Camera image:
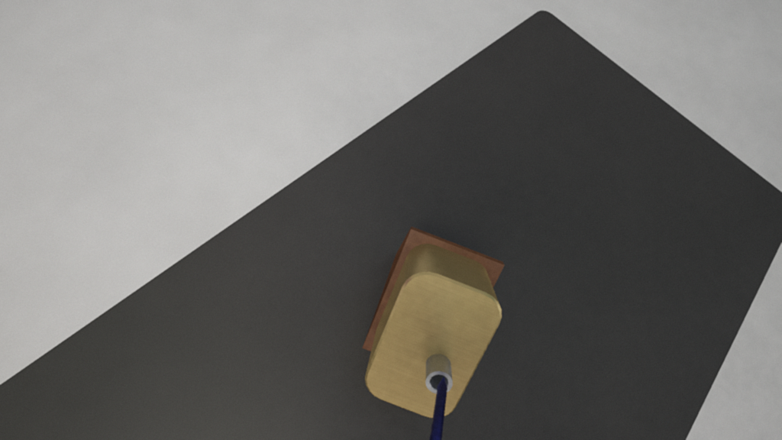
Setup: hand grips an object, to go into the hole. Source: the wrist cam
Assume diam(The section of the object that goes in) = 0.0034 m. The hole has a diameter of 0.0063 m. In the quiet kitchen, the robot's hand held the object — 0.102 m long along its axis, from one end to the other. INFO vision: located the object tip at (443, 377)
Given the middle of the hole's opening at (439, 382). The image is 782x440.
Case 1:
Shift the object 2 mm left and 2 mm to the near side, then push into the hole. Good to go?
Not yet. That move goes the wrong way. Swing the object's tail end 7 deg right, pivoting on its tip. Shift the object 2 mm left and 2 mm to the far side. Then slide it straight in.
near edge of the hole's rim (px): (438, 375)
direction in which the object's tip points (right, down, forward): [0.22, -0.26, 0.94]
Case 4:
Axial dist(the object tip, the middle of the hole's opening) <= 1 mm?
yes
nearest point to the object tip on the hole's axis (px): (439, 383)
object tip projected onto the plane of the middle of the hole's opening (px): (443, 377)
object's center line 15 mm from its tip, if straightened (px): (445, 410)
